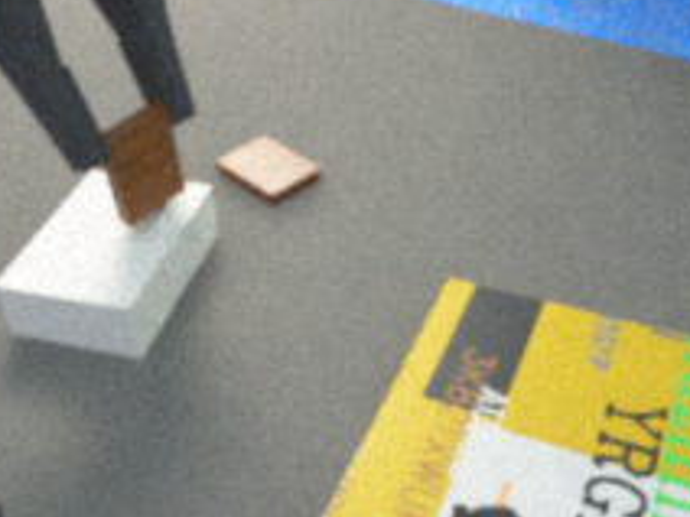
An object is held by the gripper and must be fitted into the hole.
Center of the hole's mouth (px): [154, 211]
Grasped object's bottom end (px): [153, 205]
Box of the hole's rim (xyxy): [129, 189, 177, 234]
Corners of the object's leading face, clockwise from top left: [118, 221], [174, 183], [186, 190], [130, 228]
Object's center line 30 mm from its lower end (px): [134, 135]
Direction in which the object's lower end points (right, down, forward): [0.11, 0.71, 0.69]
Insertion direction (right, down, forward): [0.08, 0.78, 0.63]
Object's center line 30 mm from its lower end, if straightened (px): [138, 130]
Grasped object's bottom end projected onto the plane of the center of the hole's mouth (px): [154, 211]
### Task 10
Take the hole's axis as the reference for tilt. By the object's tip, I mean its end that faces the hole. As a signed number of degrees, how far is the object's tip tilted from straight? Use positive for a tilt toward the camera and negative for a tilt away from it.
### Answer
-5°
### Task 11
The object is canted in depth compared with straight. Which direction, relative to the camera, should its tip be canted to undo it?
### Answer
Toward the camera
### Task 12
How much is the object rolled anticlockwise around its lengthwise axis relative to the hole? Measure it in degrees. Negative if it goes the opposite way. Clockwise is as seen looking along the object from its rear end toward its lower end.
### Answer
-27
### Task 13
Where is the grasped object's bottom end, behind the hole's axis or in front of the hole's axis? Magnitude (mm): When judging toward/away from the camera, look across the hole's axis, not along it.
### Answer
0.0 mm
